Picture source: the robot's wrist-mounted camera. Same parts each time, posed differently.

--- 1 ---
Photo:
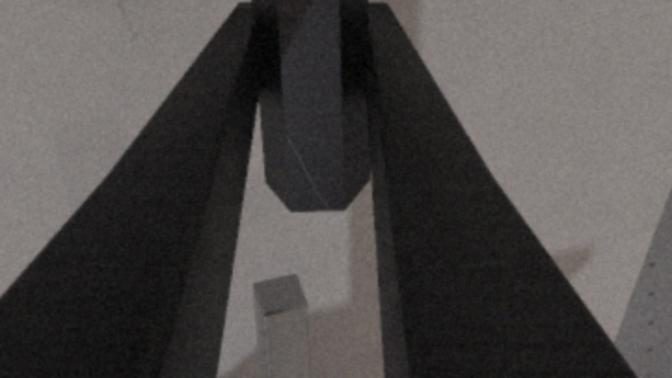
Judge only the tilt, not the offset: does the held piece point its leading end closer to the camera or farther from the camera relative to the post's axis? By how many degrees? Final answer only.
Closer, 2 deg
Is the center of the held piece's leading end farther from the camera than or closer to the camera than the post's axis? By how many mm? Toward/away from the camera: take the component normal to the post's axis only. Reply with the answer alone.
Farther, 0.6 mm
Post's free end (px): (280, 292)

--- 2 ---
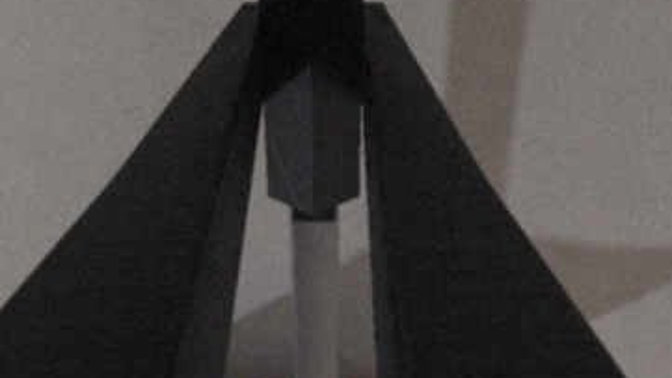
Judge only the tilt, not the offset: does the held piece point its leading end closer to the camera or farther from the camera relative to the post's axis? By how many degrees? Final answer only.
0 deg
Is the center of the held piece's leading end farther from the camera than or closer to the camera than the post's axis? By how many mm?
0.0 mm
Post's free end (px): (314, 202)

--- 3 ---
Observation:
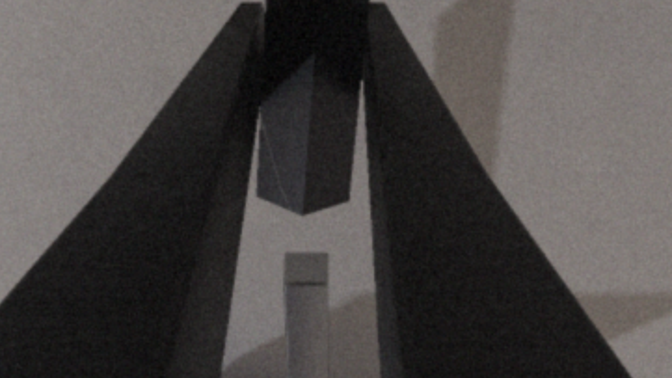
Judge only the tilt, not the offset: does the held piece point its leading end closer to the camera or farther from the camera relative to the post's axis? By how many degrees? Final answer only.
Closer, 6 deg
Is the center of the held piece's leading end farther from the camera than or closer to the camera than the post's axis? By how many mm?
Closer, 5.9 mm
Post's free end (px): (306, 266)

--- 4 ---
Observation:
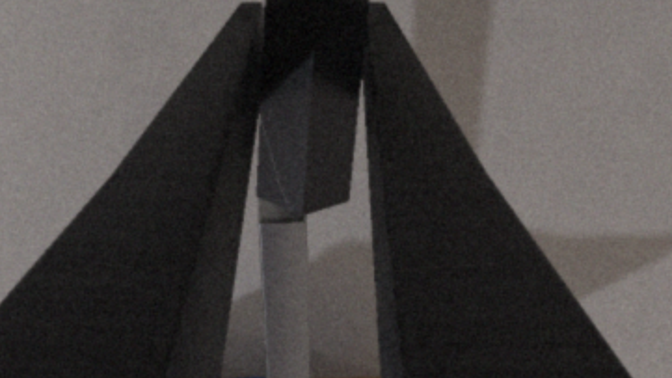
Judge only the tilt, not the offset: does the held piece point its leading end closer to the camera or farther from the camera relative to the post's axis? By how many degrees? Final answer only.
Closer, 6 deg
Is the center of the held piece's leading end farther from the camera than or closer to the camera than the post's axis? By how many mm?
Closer, 2.1 mm
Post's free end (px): (282, 203)

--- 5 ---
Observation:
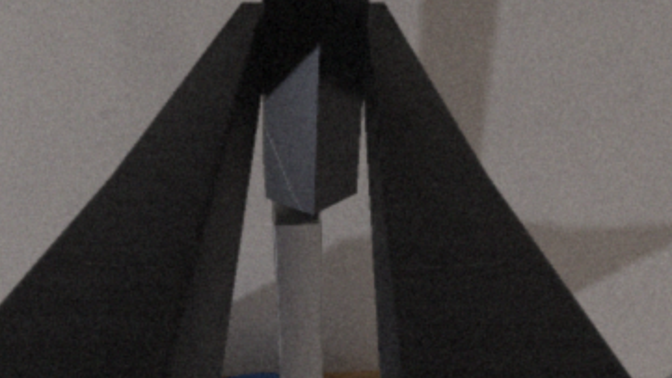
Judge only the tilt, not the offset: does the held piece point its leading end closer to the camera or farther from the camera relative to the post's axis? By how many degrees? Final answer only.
0 deg
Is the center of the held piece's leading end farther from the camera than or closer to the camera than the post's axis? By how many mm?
Farther, 0.1 mm
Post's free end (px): (296, 204)

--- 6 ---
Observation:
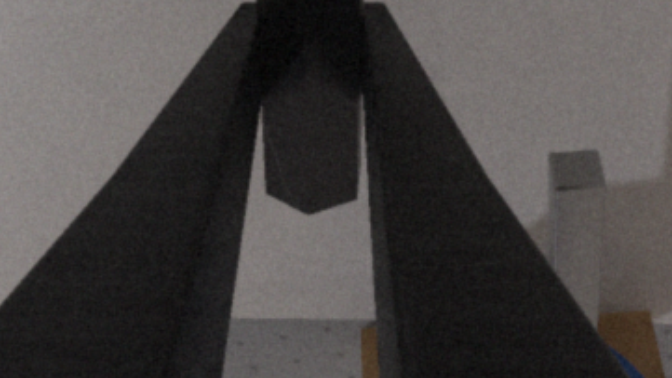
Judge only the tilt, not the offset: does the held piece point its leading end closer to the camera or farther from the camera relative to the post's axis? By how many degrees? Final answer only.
Closer, 6 deg
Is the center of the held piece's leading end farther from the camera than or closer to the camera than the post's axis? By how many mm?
Farther, 0.5 mm
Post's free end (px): (576, 167)

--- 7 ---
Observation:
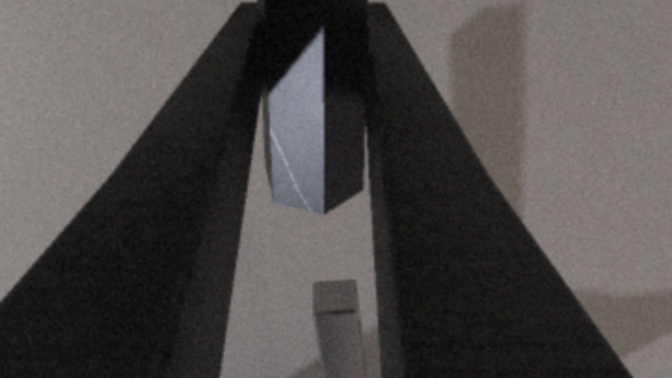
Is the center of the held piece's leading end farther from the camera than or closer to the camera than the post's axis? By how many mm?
Closer, 3.1 mm
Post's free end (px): (334, 295)

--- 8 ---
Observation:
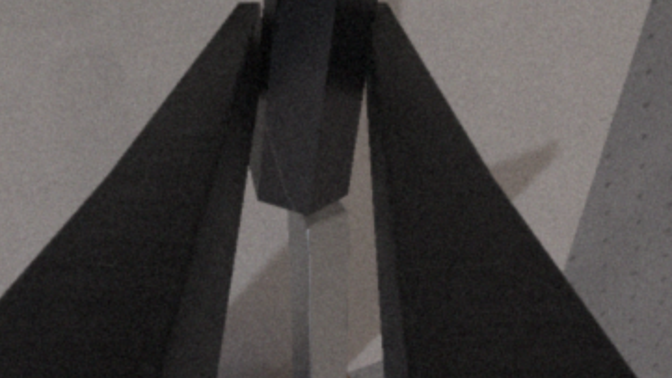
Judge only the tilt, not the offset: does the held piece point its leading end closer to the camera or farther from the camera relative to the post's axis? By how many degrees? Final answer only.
Closer, 3 deg
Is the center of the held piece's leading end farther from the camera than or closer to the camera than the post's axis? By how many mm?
Closer, 2.8 mm
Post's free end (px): (317, 204)
